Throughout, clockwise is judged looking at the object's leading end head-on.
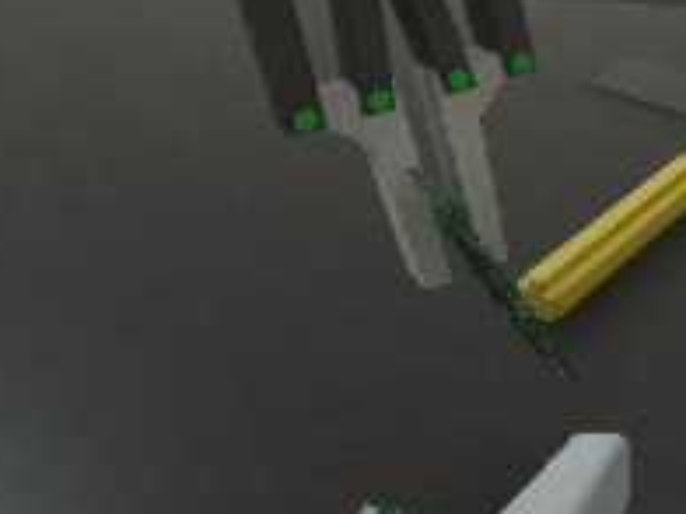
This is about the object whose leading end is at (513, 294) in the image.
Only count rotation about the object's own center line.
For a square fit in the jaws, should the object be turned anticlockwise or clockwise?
clockwise
